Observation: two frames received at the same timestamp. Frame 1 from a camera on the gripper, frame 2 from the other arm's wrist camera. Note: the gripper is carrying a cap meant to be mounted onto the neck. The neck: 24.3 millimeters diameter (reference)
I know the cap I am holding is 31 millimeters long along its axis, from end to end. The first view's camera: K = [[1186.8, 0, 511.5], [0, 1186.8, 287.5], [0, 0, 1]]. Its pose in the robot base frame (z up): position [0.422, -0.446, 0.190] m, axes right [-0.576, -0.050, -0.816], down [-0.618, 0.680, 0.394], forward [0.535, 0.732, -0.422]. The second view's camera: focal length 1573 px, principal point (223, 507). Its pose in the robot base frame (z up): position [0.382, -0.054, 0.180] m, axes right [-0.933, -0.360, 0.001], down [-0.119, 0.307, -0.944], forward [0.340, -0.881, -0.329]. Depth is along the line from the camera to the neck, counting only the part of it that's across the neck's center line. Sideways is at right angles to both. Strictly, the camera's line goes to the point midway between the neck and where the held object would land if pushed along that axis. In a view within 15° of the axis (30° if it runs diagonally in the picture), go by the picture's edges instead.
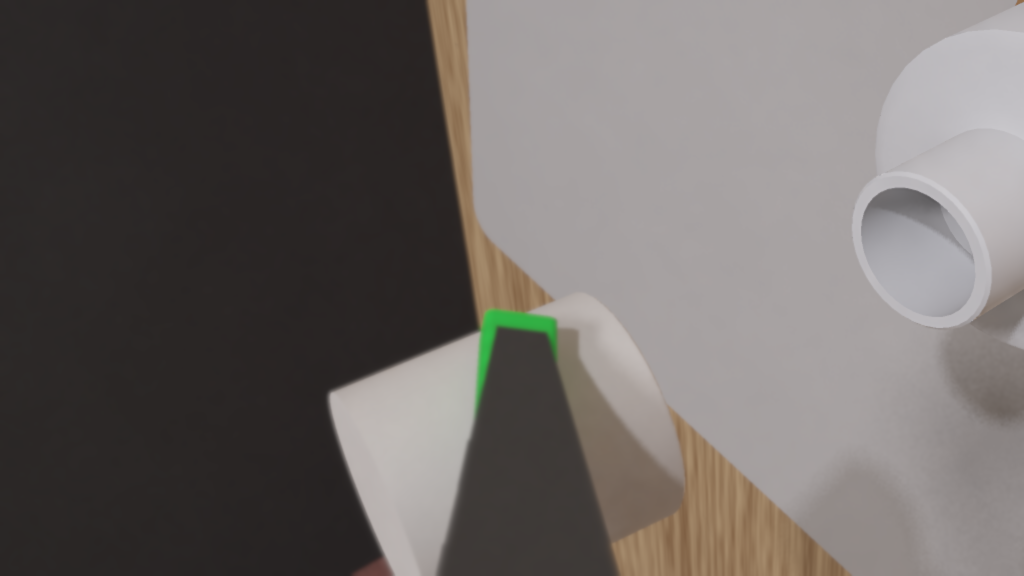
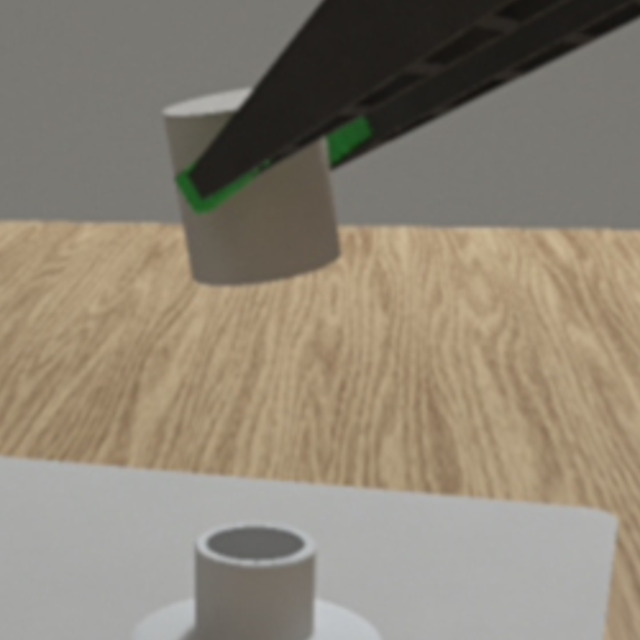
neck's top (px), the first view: (915, 253)
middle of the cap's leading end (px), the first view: (621, 402)
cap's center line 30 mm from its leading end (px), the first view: (390, 505)
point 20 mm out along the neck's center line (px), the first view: (815, 309)
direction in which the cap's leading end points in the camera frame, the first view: [0.89, -0.36, 0.28]
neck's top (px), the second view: (255, 543)
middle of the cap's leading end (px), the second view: (266, 266)
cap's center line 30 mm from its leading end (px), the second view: (241, 106)
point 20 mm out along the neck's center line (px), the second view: (256, 446)
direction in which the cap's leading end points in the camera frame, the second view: [0.16, 0.92, 0.35]
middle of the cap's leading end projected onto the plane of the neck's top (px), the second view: (263, 536)
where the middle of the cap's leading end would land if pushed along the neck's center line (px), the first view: (926, 232)
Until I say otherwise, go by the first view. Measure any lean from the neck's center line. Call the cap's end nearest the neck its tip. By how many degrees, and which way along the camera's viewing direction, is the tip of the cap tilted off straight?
8° toward the camera
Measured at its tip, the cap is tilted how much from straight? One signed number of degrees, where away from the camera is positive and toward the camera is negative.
-8°
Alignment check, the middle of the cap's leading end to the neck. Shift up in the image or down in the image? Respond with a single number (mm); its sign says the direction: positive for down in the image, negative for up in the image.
1.8
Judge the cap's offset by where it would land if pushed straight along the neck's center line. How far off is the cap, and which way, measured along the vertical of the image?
1.8 mm toward the top
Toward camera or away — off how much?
3.9 mm toward the camera.
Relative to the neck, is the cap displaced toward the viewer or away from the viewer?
Toward the viewer
